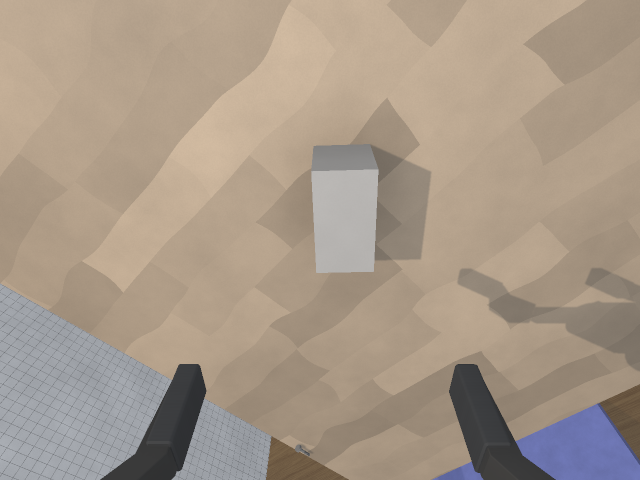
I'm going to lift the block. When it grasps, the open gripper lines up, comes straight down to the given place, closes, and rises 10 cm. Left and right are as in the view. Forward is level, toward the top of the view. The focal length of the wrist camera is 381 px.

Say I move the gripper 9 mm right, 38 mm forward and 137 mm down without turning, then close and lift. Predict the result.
The fingers miss it, and close on air.
